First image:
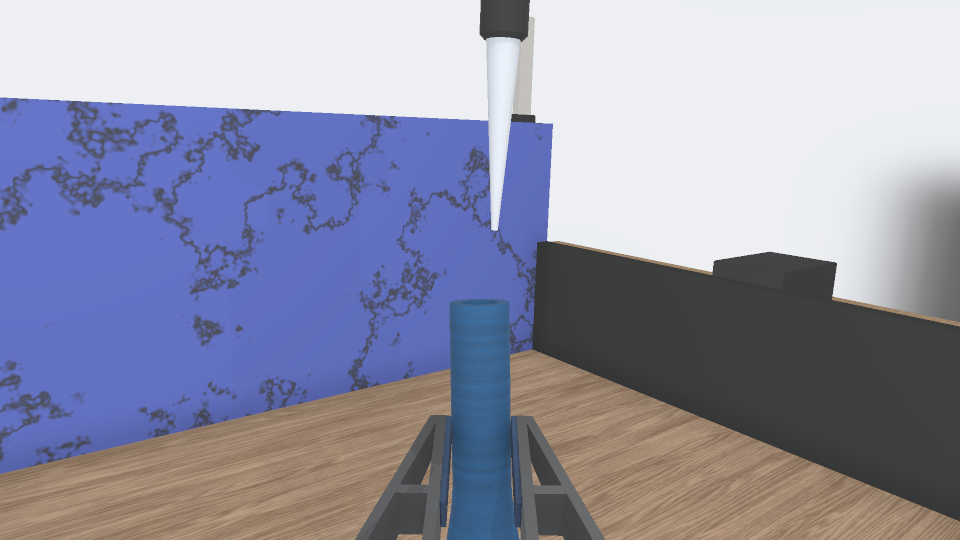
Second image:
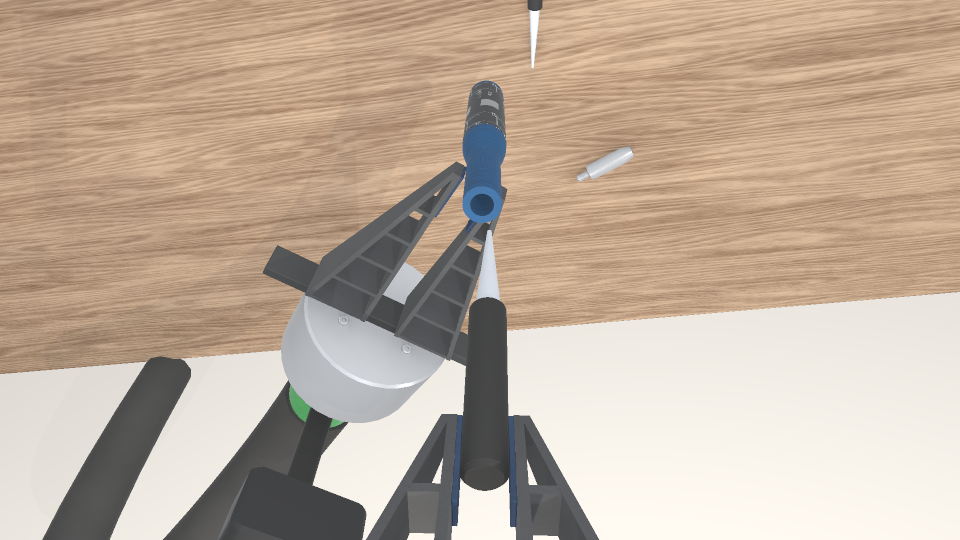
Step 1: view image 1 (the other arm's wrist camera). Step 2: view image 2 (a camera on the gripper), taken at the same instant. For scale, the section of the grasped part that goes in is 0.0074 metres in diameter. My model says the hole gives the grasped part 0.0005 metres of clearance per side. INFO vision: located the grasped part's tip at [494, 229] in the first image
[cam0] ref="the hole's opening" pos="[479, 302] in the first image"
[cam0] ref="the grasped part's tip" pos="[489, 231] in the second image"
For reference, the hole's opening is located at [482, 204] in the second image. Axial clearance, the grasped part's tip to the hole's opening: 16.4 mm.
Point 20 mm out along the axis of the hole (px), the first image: [478, 214]
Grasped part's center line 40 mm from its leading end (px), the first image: [503, 43]
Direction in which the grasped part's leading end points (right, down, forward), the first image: [-0.04, 0.98, 0.19]
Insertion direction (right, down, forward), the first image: [0.01, 1.00, 0.08]
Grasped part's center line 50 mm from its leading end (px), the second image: [487, 332]
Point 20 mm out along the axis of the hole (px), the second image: [481, 228]
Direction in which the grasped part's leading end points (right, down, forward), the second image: [0.02, -0.58, 0.82]
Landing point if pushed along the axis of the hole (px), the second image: [489, 212]
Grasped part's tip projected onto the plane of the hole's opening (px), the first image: [495, 302]
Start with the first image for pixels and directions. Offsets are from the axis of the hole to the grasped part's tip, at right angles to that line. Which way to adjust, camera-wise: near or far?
Far.
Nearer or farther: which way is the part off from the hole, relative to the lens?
Nearer
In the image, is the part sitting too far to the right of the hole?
Yes
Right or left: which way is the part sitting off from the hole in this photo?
right
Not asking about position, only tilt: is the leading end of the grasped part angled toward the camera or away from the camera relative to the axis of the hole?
Away
